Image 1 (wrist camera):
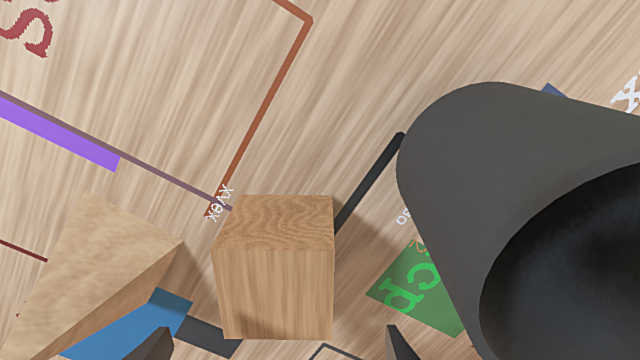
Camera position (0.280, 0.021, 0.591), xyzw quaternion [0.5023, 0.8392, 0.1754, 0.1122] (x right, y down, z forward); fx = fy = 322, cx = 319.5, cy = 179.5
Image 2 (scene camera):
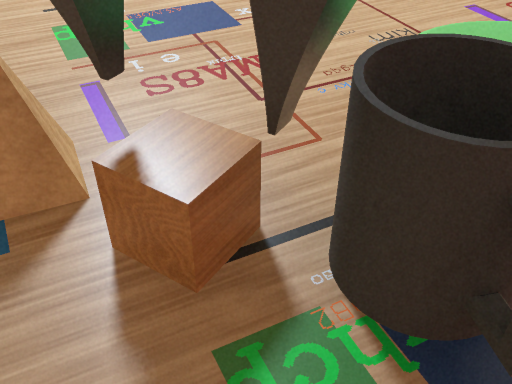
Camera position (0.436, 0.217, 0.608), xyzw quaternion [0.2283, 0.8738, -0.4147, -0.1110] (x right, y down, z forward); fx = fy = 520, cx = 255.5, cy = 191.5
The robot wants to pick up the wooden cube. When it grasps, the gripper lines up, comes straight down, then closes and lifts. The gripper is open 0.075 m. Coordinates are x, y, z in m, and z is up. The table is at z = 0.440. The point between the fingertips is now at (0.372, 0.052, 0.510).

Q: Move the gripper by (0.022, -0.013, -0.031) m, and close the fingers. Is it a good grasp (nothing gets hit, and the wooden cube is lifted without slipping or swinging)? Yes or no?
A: No
